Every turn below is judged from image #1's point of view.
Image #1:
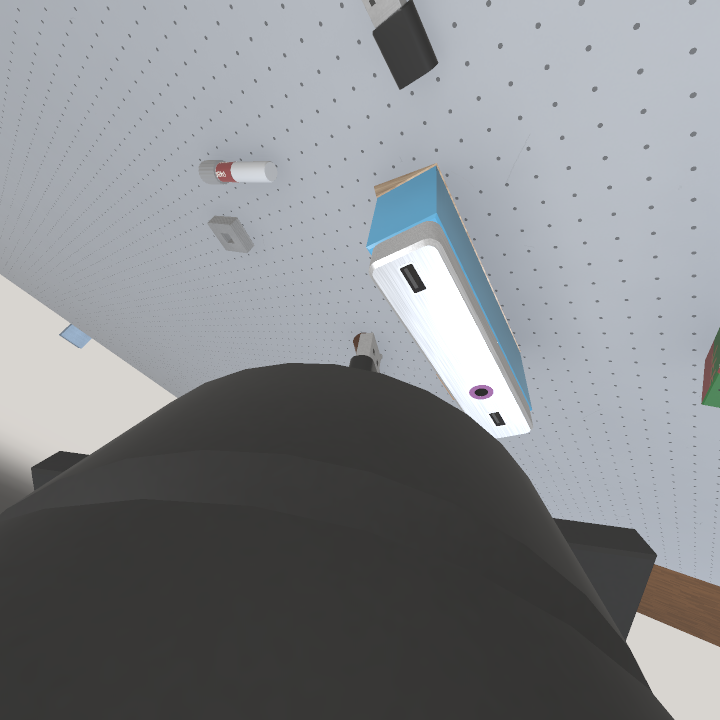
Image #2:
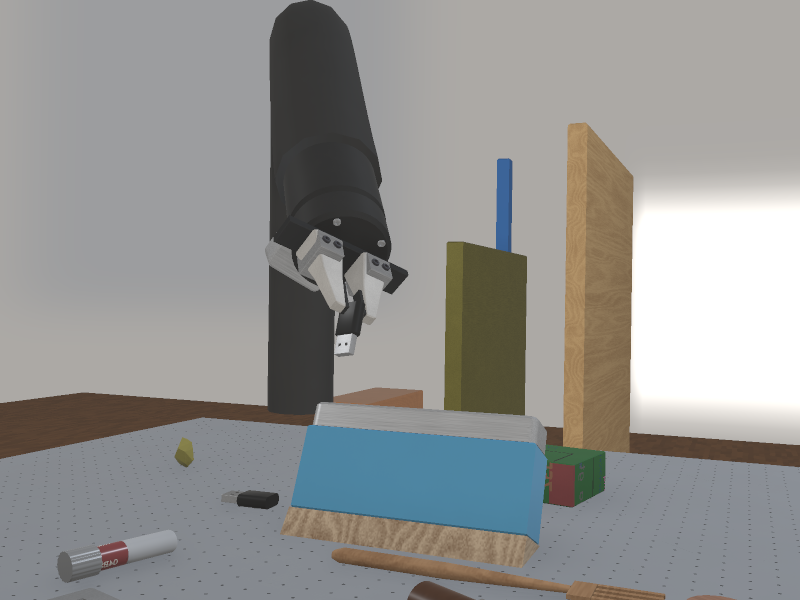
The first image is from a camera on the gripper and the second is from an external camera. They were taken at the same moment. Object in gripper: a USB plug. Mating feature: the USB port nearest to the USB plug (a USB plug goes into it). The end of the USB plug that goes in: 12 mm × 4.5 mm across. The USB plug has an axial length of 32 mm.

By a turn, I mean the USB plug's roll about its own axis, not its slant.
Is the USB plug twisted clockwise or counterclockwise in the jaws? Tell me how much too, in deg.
16.1 degrees counterclockwise
